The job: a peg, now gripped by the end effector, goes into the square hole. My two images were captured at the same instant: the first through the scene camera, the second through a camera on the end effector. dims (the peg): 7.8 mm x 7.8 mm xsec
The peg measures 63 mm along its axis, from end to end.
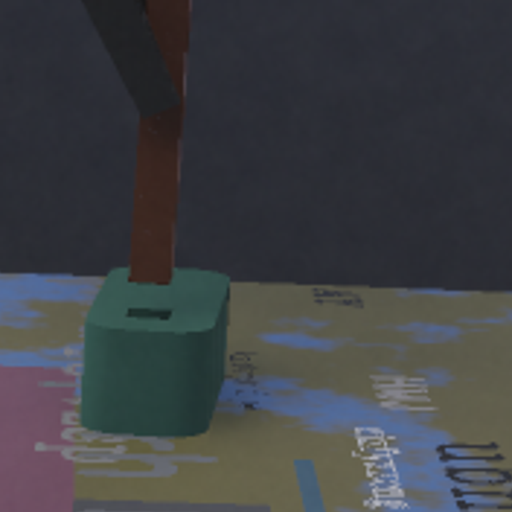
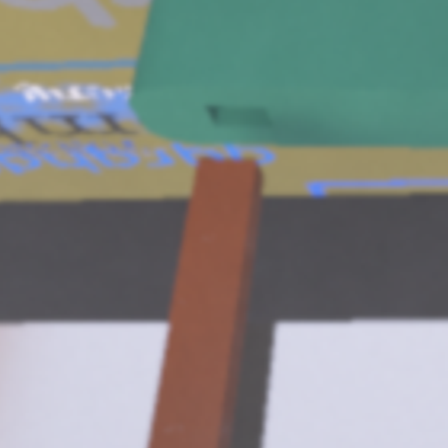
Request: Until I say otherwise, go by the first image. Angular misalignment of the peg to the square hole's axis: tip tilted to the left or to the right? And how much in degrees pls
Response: left, 0.6°
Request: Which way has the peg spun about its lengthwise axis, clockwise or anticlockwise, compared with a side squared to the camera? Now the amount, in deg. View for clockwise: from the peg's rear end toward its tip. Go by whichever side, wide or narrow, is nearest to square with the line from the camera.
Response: Hard to tell from this view: somewhere between 26.0° clockwise and 7.0° anticlockwise. A closer look or another angle would help.
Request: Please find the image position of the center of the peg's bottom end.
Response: [150, 279]
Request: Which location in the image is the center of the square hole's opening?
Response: [148, 313]
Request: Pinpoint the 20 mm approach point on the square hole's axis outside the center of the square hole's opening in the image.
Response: [154, 209]
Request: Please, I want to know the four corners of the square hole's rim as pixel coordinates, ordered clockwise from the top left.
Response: [129, 307], [172, 310], [168, 319], [124, 317]
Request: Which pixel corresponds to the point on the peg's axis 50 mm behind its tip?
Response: [168, 18]
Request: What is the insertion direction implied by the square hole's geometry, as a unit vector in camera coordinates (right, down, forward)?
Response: [-0.07, 0.99, 0.10]
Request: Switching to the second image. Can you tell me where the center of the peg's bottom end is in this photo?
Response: [232, 165]
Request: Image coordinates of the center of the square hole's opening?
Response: [239, 116]
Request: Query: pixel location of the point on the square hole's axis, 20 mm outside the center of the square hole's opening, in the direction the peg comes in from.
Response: [215, 277]
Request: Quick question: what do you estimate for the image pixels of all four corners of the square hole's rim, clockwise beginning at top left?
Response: [204, 106], [265, 106], [273, 127], [215, 126]
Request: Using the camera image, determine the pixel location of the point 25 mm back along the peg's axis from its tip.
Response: [198, 387]
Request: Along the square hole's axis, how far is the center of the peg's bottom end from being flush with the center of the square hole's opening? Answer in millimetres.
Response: 6.5 mm
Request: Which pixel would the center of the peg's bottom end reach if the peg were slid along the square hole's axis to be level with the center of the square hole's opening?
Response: [239, 116]
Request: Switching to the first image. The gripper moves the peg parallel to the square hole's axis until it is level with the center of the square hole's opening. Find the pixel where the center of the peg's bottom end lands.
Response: [148, 313]
